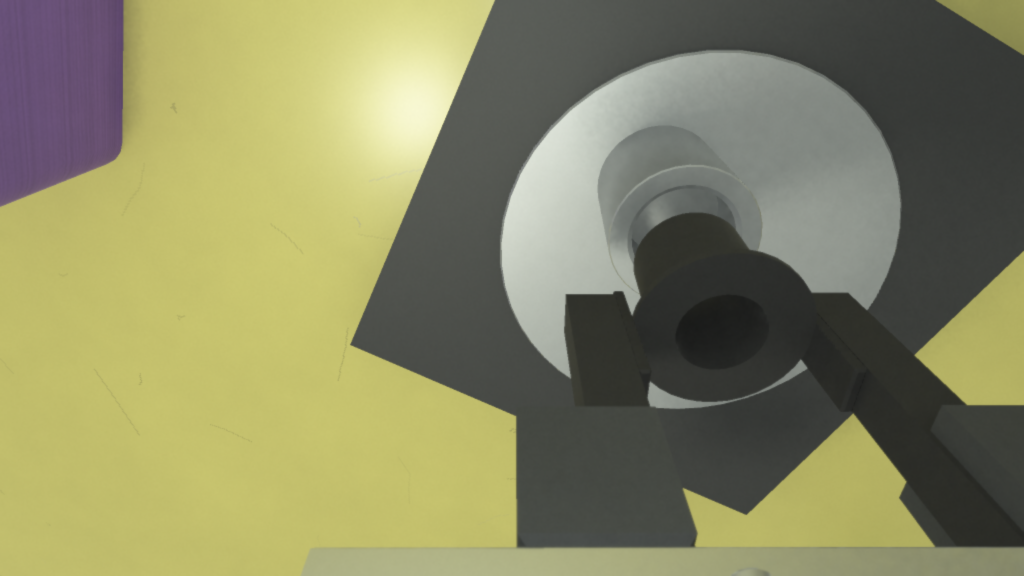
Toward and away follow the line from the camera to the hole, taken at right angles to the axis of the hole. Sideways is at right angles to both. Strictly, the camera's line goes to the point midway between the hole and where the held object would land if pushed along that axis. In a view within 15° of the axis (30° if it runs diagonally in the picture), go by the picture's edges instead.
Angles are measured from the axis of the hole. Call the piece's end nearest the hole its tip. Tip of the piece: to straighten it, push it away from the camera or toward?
Away
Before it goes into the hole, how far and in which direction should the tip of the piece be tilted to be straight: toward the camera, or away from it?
3° away from the camera
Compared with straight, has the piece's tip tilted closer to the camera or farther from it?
Closer to the camera.
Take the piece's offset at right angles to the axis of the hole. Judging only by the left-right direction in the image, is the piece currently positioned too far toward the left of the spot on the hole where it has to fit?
Yes
